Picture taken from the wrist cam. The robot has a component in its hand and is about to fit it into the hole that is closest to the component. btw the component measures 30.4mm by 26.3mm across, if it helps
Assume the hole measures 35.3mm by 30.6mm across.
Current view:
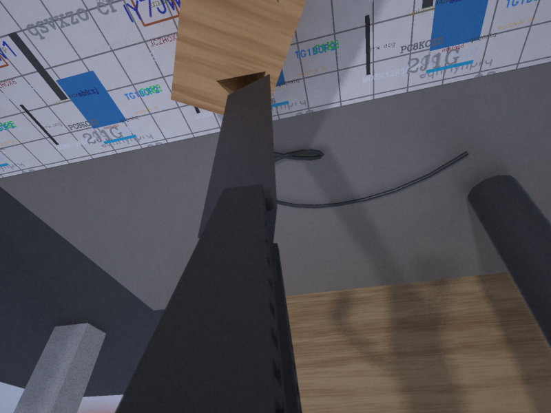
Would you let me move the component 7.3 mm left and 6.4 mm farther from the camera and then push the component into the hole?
Not yet. Swing the component's rear end 6° farther from the camera, pivoting on its tip. Twist it 15° clockwise, as seen from its rear end. Then make that move, and guide it straight in.
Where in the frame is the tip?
(254, 96)
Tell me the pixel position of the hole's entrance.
(244, 90)
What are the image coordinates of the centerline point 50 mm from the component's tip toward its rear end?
(253, 134)
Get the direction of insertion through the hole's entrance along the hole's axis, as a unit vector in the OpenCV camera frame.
[0.00, -0.74, 0.68]
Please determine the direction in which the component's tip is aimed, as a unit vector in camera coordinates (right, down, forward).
[-0.03, -0.66, 0.75]
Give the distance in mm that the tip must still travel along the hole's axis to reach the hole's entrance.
19.2 mm
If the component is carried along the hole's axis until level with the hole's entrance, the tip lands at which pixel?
(256, 83)
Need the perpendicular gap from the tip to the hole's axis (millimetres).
9.7 mm
